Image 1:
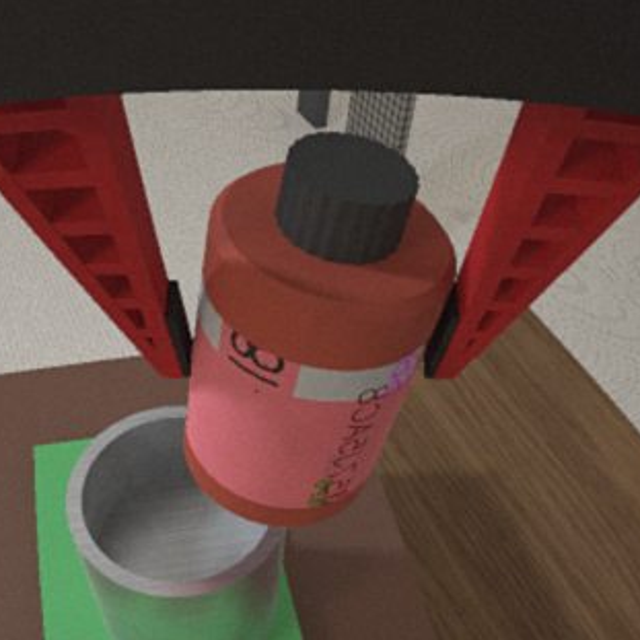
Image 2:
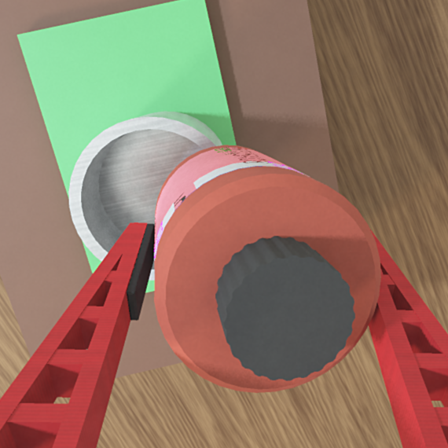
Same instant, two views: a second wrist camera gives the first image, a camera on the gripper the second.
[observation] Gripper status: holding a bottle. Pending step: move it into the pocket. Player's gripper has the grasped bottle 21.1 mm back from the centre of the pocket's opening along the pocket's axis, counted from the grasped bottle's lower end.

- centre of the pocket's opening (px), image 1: (177, 493)
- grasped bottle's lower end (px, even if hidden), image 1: (276, 450)
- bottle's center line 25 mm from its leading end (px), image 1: (296, 379)
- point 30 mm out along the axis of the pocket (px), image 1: (170, 422)
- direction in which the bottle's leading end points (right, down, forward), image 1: [-0.18, 0.63, 0.75]
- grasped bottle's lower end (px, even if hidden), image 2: (226, 215)
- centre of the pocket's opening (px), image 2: (154, 201)
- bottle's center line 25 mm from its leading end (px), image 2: (239, 236)
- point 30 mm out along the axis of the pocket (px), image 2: (143, 223)
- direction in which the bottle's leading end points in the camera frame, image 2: [-0.18, -0.24, 0.95]
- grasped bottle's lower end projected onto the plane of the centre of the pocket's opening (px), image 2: (224, 201)
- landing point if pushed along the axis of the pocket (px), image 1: (272, 497)
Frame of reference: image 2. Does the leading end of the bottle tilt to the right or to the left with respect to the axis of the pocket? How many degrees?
6° left
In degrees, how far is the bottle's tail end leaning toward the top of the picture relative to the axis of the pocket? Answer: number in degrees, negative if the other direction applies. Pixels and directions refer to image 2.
0
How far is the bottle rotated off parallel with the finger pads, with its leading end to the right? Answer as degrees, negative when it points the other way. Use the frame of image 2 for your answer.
-10
